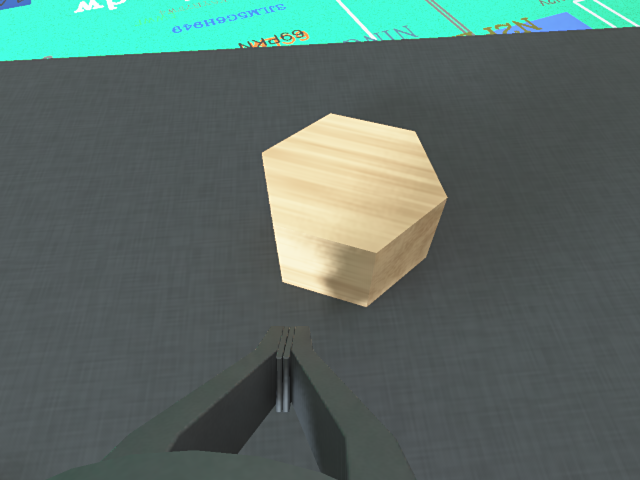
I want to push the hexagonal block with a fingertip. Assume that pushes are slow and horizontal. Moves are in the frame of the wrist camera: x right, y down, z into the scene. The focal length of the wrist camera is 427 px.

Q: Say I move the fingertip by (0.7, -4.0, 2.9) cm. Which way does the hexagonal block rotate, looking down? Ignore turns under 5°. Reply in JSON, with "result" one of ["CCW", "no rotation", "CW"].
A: {"result": "CW"}

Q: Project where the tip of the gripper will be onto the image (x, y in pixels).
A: (312, 227)

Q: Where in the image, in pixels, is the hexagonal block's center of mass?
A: (348, 207)

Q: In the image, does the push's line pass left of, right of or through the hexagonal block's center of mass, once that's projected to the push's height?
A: Left of it

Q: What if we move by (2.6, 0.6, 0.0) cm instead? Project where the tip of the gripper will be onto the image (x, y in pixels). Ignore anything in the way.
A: (370, 369)

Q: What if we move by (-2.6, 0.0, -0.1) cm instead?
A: (210, 350)
